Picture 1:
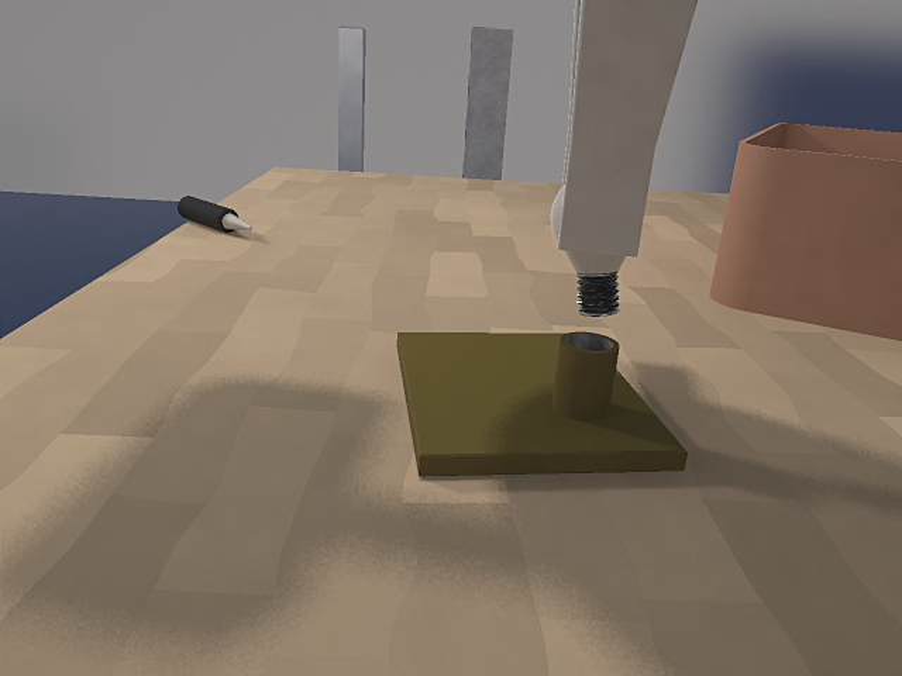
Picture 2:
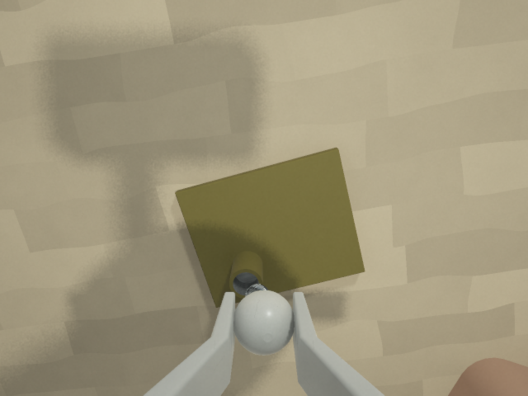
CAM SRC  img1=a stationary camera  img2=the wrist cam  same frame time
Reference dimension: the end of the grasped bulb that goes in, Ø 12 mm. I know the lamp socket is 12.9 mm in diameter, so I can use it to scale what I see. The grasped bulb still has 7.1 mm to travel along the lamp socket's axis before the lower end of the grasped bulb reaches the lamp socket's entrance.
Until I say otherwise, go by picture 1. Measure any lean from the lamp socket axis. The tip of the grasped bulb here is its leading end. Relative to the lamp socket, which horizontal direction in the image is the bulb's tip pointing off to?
Right

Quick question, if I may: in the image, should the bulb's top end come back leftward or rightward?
It should come back 9° rightward.

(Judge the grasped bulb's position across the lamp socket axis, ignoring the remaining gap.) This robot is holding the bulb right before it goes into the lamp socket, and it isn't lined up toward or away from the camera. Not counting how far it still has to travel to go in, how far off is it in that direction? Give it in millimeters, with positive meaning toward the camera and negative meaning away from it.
-5.8 mm

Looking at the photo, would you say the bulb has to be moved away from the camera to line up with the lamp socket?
No

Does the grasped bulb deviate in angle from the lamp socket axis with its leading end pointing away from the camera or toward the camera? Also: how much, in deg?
Toward, 6°

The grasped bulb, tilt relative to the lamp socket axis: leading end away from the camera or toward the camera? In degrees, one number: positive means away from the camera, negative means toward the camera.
-6

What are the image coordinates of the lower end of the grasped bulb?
(598, 312)

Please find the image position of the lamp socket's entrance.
(589, 342)

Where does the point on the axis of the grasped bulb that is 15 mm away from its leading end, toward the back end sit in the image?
(597, 260)

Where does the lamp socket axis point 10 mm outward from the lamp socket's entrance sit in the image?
(594, 308)

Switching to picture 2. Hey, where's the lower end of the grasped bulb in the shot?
(257, 295)

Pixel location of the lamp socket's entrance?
(245, 284)

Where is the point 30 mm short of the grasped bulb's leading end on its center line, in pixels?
(265, 325)

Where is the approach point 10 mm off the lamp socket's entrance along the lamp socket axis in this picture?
(244, 295)

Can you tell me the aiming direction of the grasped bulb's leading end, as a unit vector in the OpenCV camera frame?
[-0.12, -0.14, 0.98]

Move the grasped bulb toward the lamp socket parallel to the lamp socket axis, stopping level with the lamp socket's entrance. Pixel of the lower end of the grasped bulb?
(257, 287)

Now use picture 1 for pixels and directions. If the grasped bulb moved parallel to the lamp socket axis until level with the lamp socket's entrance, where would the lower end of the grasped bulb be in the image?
(595, 335)

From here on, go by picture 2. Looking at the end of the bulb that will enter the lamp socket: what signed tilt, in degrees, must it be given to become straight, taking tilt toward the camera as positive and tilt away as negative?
9°
